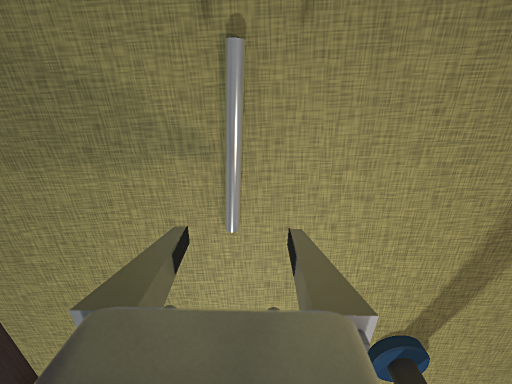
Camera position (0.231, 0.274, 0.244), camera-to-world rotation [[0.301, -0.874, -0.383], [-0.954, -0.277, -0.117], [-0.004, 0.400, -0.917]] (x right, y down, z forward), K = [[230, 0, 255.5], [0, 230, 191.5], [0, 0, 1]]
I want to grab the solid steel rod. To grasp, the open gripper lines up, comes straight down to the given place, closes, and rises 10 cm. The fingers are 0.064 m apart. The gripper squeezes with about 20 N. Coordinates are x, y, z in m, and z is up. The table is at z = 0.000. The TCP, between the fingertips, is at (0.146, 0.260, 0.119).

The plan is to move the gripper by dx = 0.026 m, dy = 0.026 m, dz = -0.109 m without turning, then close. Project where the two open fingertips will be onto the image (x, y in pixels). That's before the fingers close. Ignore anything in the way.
(197, 146) and (259, 147)

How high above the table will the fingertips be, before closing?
0.010 m

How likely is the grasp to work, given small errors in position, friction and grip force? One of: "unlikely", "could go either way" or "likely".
could go either way
